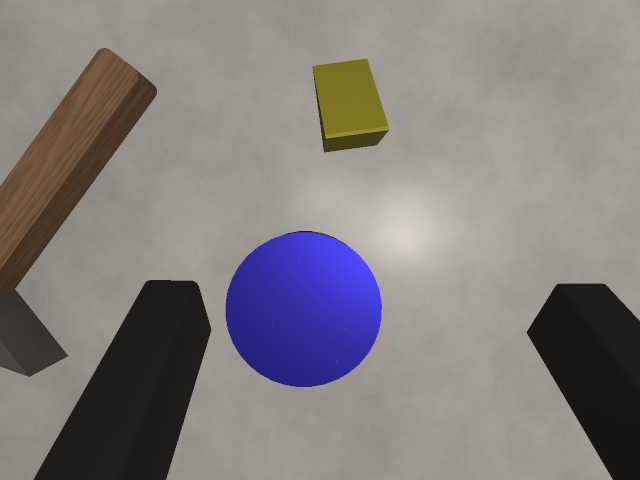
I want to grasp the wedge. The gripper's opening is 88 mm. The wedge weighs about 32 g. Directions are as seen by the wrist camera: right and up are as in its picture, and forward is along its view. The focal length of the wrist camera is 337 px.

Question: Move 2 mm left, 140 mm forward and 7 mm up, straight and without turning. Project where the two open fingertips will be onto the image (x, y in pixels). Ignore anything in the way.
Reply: (273, 255) and (402, 256)

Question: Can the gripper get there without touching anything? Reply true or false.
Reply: false

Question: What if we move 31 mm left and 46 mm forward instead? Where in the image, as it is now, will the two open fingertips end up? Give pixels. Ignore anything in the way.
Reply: (166, 283) and (386, 284)

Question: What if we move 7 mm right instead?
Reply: (233, 305) and (563, 307)
